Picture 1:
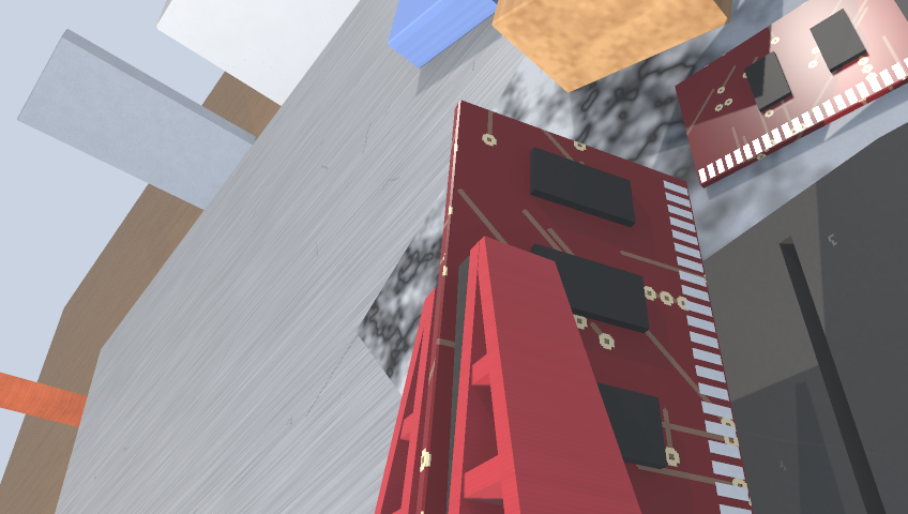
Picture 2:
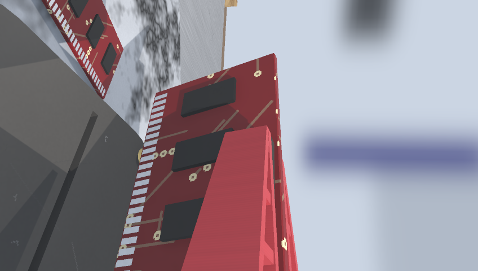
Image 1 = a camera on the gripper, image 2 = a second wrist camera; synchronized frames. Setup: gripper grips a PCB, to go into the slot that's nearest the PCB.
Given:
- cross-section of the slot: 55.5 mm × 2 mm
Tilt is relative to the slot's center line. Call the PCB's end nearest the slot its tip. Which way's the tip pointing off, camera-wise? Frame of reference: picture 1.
Toward the camera.
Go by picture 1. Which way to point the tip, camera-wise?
Away from the camera.
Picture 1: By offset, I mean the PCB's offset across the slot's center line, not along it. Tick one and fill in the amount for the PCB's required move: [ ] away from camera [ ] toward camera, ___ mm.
Toward camera, 1 mm
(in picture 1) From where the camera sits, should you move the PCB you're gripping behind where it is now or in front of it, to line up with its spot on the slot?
In front
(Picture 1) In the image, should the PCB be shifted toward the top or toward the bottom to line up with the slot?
Toward the bottom
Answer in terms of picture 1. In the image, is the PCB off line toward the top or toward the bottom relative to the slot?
Toward the top
